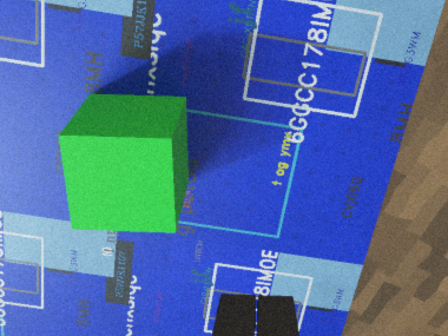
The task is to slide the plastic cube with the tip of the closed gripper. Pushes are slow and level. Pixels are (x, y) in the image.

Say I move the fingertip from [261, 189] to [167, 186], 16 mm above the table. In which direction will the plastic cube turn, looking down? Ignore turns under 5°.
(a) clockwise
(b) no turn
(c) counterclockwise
a
